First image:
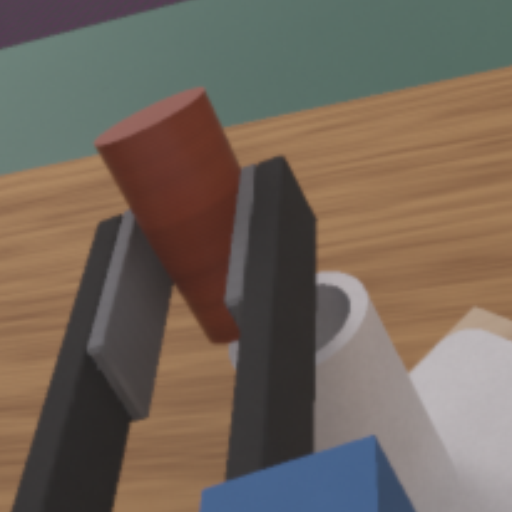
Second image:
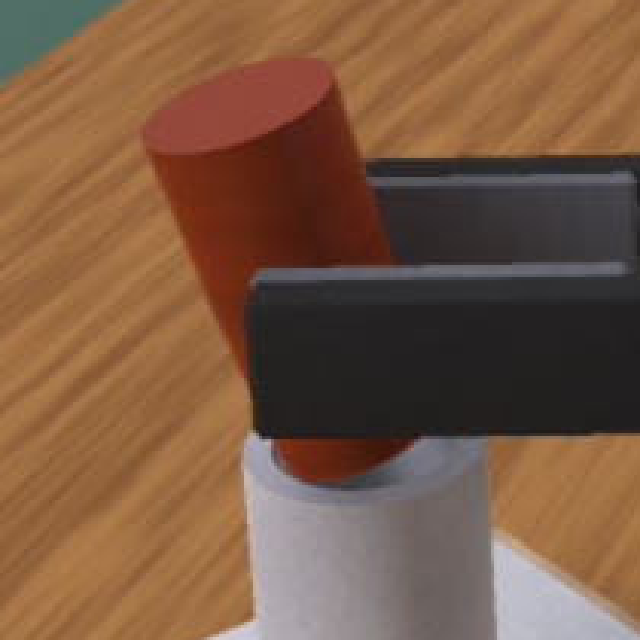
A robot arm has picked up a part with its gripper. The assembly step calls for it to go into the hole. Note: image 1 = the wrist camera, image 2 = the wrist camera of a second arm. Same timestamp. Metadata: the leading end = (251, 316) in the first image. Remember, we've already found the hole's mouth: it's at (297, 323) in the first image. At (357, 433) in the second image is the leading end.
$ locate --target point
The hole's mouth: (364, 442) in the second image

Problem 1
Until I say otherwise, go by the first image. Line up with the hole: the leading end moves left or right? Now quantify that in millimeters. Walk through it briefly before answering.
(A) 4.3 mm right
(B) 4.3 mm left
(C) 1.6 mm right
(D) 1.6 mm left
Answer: Leading end at (251, 316), hole at (297, 323)
Gap along the axis ≈ 3.2 mm
Pushed straight in, it lands at (263, 336)
Its miss has a component of 36.4 px left
Scale that way ≈ 8.55 px/mm
Offset = 36.4 / 8.55 = 4.3 mm
Final answer: A

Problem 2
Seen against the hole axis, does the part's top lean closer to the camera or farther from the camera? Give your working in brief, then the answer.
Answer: If it were straight, the part would be seen about 57° from end-on
It's seen about 71° from end-on
Its top leans 71 - 57 = 14° farther from the camera, so its leading end points closer to the camera
Final answer: Farther
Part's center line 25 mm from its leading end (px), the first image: (156, 128)
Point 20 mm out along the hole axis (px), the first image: (224, 191)
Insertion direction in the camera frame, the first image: [0.39, 0.82, 0.41]
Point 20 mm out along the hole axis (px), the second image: (346, 191)
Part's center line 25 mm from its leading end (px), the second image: (245, 126)
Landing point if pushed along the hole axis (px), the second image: (360, 473)

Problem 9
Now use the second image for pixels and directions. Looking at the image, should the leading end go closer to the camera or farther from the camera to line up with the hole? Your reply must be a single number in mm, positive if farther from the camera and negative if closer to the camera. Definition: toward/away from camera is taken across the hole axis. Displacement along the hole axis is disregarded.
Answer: 4.4

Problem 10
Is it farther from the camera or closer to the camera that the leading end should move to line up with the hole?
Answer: Farther
